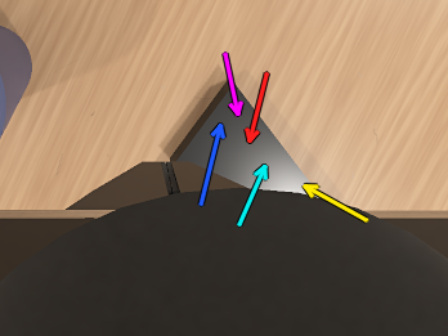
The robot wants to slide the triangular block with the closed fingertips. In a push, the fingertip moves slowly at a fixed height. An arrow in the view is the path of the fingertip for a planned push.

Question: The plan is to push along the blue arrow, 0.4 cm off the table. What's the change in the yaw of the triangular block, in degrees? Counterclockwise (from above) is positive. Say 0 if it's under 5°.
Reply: -38

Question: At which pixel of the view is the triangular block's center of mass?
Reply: (246, 154)

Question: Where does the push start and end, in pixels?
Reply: From (201, 204) to (220, 125)
